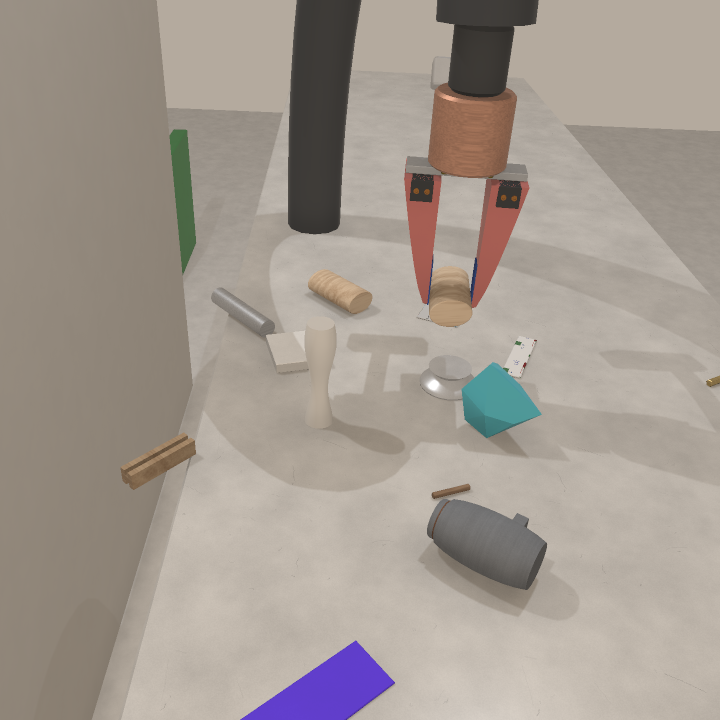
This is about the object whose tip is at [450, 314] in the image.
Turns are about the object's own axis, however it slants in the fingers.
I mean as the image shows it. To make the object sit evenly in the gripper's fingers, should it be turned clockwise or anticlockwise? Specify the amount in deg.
clockwise, 9°
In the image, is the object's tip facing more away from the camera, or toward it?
toward
